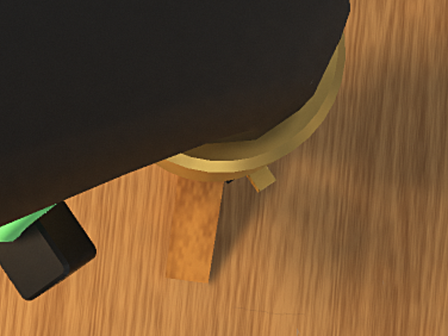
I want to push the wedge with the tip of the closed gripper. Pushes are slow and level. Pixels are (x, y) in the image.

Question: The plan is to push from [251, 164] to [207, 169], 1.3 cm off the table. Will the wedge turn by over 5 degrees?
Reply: Yes
